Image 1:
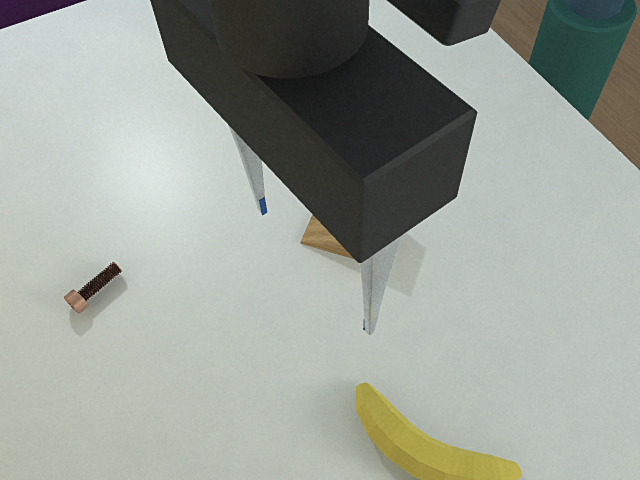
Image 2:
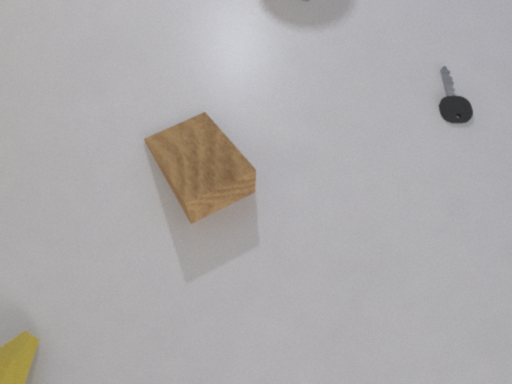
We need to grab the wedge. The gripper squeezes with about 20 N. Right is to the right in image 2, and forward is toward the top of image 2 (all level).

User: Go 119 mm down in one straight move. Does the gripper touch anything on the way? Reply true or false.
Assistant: true
